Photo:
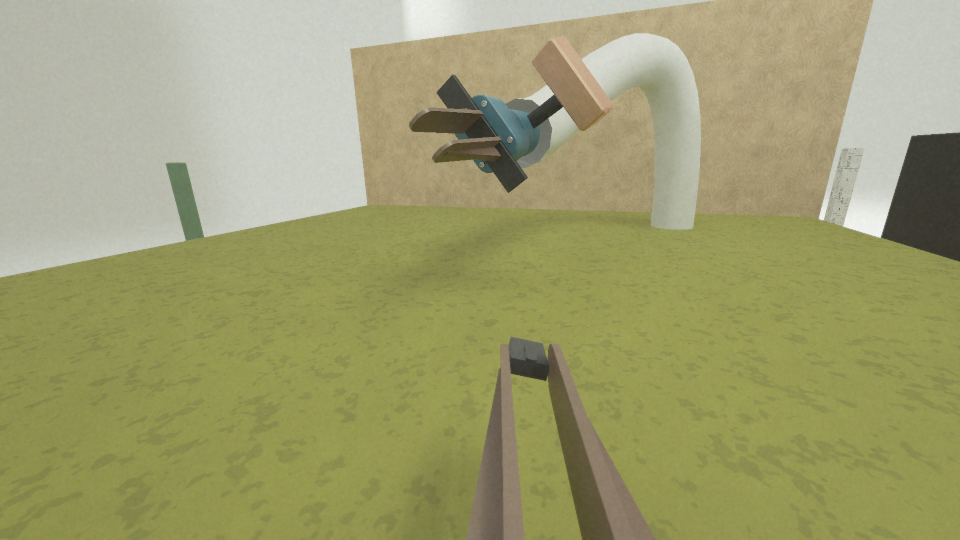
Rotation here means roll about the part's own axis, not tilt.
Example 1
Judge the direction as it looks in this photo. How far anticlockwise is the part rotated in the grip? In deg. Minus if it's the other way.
-14
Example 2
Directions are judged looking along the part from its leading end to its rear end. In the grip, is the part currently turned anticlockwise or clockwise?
Anticlockwise
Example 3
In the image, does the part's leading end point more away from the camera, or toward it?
Away
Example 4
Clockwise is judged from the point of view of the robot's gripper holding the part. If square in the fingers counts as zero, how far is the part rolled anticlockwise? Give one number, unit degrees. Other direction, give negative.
-14
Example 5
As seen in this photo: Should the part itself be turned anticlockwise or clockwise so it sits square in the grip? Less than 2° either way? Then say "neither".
Anticlockwise
